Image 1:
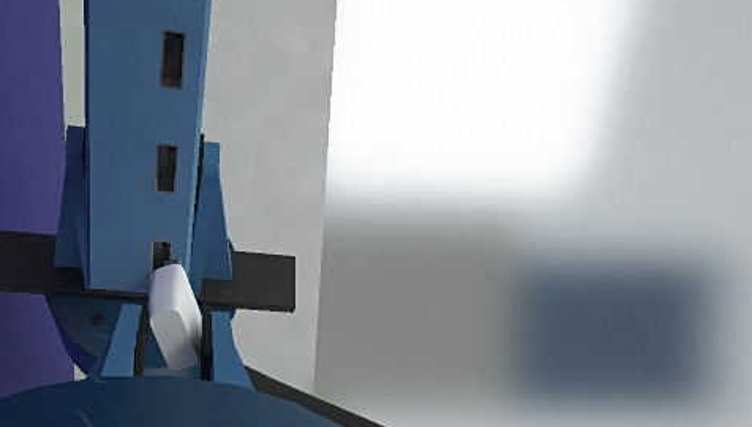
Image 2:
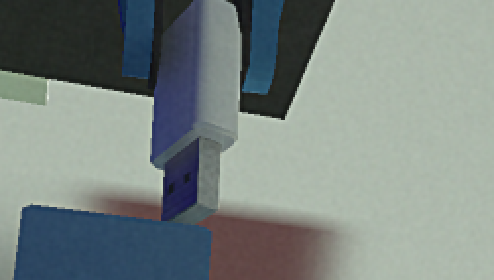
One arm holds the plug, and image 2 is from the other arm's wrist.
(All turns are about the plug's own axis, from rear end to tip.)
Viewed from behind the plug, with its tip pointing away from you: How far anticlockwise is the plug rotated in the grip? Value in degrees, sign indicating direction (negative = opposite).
23
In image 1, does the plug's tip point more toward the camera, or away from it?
away
